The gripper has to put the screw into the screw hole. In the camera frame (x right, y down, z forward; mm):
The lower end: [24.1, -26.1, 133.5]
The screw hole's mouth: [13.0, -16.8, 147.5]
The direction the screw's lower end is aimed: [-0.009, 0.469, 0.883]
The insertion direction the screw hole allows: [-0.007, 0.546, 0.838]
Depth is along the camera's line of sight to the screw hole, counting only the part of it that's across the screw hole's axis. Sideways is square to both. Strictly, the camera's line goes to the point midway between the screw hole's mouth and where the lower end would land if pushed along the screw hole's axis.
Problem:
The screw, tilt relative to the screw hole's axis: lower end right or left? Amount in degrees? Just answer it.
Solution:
left, 1.2°
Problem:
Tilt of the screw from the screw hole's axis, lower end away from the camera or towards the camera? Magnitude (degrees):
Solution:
away, 5.0°
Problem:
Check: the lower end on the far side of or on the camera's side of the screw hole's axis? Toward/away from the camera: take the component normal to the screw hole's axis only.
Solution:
far side
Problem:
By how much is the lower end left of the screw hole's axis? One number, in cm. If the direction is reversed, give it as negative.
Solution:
-1.1
